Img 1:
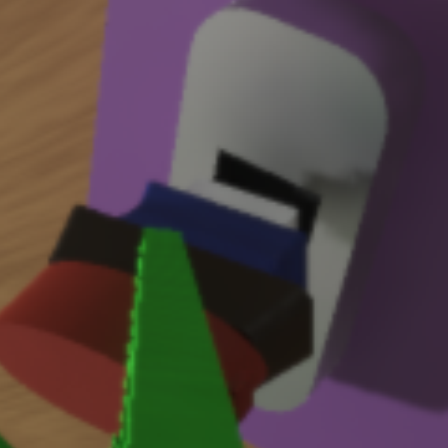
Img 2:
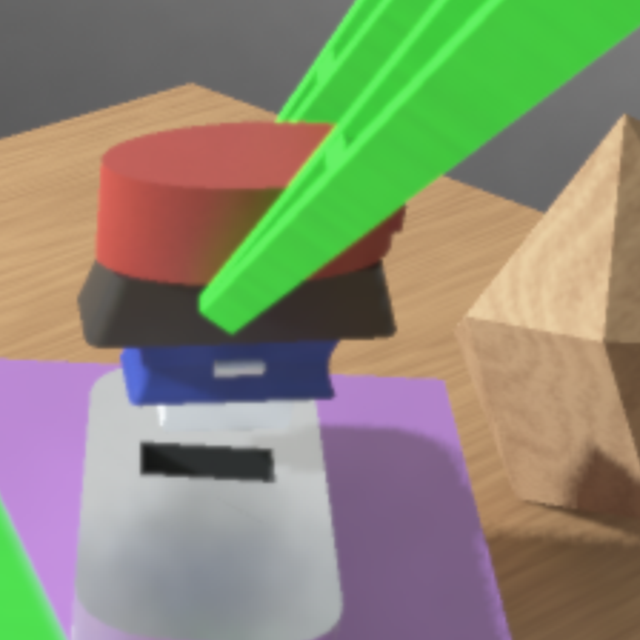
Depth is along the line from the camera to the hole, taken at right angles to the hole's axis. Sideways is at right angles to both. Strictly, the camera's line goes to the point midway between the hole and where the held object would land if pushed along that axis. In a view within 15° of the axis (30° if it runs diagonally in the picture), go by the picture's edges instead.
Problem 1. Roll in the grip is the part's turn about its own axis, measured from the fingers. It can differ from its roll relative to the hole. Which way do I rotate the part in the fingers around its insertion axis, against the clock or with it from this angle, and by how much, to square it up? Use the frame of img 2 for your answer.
With the clock, 10°
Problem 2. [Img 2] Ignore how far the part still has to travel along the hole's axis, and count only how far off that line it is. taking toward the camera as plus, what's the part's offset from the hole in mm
-1.5 mm
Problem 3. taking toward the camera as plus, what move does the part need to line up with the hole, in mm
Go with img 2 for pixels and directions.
+1.5 mm
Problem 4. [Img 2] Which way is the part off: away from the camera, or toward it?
away
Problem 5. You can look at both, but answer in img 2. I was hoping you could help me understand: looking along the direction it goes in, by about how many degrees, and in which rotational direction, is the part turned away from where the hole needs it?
9° counterclockwise
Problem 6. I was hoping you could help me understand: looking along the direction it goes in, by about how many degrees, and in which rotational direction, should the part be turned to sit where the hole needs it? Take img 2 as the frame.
9° clockwise
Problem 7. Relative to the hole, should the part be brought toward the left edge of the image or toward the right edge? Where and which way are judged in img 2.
It should be brought toward the left edge.
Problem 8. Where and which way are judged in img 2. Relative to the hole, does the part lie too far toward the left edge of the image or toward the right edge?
It lies too far toward the right edge.
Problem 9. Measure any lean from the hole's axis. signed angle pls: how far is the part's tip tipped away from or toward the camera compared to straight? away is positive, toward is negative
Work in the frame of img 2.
+8°
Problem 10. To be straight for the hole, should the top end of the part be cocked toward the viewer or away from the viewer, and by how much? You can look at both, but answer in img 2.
Away from the viewer, 8°
